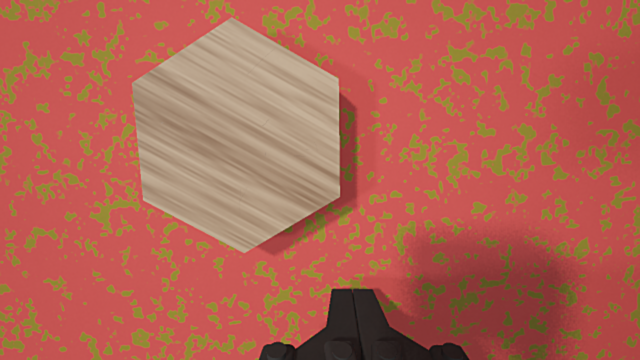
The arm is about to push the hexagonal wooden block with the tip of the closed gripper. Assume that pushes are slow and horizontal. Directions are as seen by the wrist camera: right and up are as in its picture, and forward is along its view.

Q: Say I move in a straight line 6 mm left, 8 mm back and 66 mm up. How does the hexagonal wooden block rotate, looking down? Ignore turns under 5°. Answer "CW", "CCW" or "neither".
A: CCW

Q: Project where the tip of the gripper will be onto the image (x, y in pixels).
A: [333, 108]

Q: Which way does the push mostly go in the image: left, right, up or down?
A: up

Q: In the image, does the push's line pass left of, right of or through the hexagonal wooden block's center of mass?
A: Right of it
